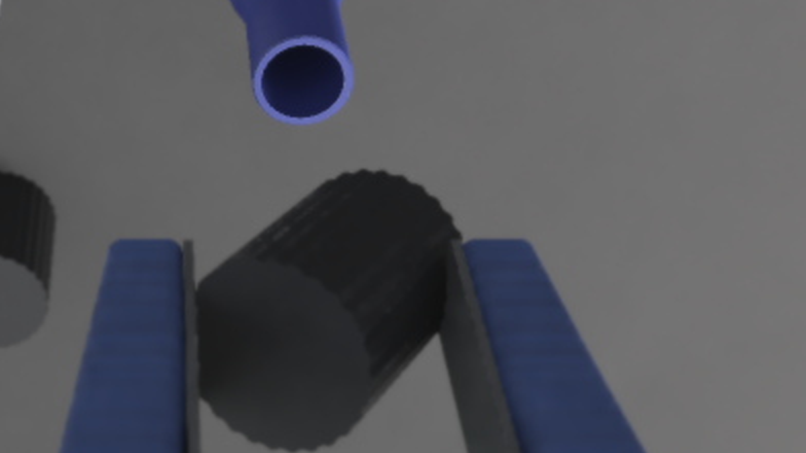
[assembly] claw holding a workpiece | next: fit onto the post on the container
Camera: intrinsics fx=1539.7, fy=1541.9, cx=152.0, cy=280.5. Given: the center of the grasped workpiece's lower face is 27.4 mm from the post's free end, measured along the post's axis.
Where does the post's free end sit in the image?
(302, 81)

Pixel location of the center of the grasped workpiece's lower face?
(378, 257)

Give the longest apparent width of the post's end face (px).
102 px

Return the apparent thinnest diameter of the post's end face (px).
88 px

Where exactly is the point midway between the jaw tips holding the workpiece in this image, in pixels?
(317, 285)

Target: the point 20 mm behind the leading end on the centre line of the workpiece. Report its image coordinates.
(281, 349)

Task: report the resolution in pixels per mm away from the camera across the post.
8.6

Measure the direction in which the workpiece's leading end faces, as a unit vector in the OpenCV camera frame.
[0.49, -0.37, 0.79]

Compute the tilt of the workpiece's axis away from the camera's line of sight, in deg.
31.2°

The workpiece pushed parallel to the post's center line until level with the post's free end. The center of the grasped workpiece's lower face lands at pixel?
(347, 102)

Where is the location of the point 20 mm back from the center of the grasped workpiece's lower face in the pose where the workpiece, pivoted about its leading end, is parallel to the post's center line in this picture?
(409, 406)

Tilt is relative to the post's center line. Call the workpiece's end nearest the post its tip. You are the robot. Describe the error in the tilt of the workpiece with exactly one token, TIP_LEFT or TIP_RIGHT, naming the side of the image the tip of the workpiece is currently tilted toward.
TIP_RIGHT

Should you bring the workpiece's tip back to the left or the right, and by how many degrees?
The left, 26.4°

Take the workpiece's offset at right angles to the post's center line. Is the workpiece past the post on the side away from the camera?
Yes

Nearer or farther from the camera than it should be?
farther

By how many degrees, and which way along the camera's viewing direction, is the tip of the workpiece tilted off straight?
17.6° away from the camera

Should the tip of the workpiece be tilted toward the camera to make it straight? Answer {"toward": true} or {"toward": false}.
{"toward": true}
